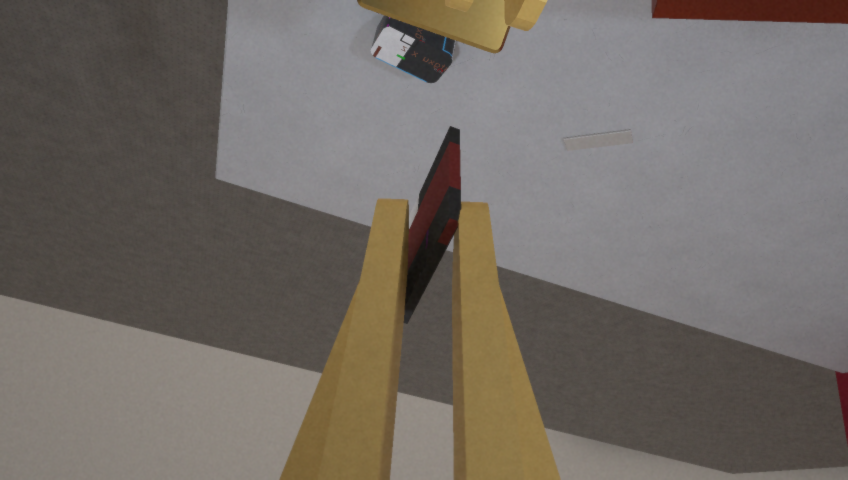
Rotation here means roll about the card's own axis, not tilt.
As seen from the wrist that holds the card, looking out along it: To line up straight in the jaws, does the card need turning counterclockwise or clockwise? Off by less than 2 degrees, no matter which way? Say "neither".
counterclockwise

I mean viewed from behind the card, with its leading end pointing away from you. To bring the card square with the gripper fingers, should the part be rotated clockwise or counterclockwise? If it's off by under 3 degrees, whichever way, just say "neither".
counterclockwise

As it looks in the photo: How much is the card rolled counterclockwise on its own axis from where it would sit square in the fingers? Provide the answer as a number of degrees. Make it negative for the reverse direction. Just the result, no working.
-20
